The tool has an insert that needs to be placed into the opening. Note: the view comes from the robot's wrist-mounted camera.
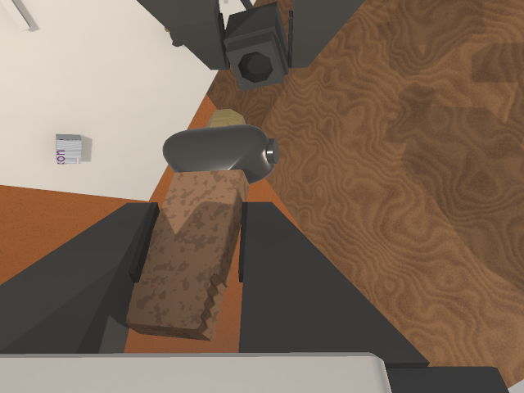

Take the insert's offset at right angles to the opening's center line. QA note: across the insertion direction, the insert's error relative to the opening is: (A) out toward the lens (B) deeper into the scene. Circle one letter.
B
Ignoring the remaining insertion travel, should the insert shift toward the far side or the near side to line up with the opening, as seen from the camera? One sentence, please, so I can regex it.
It should shift toward the near side.
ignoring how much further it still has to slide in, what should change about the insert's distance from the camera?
make it closer
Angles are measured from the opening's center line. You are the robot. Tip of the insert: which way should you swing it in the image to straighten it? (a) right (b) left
b
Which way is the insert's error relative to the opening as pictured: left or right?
Left
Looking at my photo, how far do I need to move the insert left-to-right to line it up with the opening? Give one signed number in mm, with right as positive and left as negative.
+6.6 mm
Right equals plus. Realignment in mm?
6.6 mm
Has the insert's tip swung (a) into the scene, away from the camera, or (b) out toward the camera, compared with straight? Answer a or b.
b
